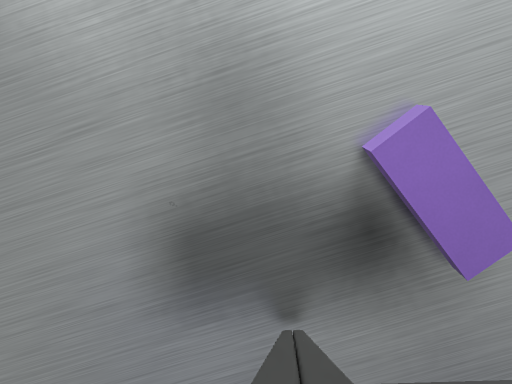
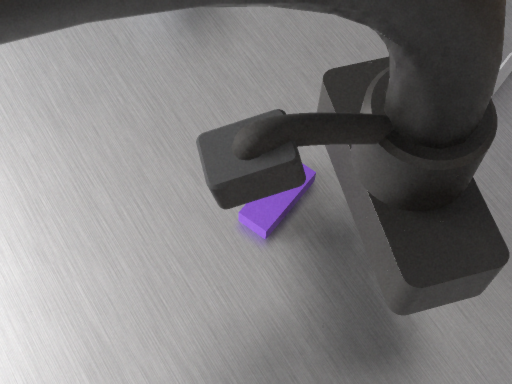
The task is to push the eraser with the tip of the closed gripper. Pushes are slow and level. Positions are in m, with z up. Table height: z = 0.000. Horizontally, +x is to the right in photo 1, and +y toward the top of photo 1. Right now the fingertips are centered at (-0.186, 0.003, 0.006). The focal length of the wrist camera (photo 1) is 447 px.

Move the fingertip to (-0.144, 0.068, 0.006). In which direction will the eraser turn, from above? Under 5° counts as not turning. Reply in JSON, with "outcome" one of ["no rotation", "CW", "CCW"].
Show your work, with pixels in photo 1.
The push goes from (292, 334) to (424, 153).
In photo 1, it goes mostly up.
The center of mass is at (442, 193).
The push's line passes left of the center of mass.
Pushing up, left of the center of mass, turns it clockwise.
Answer: {"outcome": "CW"}
